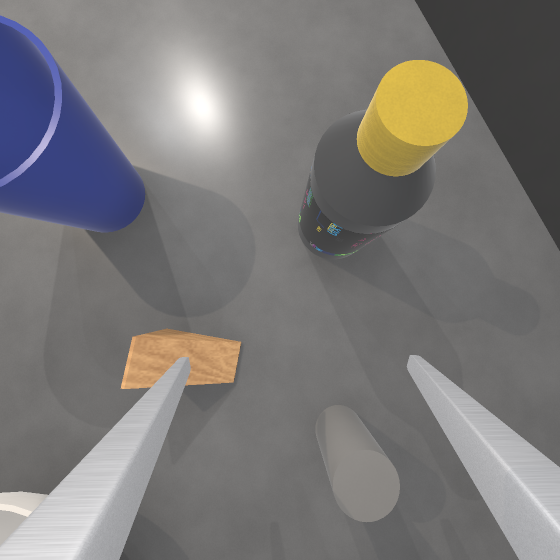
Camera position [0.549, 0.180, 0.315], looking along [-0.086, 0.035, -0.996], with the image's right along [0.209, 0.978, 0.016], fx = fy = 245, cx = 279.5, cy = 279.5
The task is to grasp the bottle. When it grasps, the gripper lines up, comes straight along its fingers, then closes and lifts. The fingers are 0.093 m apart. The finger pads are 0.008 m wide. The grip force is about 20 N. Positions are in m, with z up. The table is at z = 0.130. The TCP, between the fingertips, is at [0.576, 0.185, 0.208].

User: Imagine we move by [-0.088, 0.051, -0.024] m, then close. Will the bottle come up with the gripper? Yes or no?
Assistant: Yes
